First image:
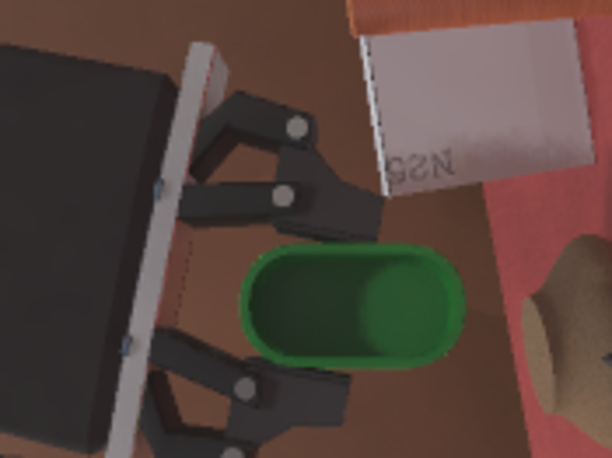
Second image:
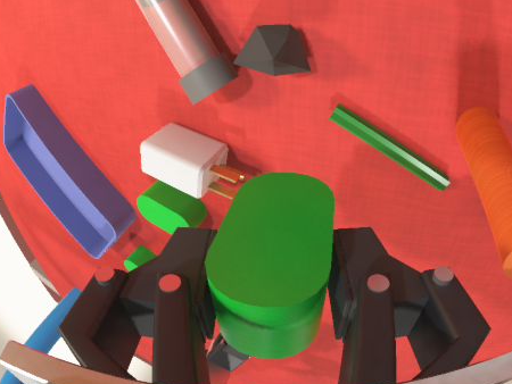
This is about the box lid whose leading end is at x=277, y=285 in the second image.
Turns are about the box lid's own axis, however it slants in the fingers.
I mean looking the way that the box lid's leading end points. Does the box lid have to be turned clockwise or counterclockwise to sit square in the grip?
counterclockwise

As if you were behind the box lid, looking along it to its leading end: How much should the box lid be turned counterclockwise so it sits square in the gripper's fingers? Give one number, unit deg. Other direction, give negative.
11

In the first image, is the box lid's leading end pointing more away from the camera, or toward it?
toward
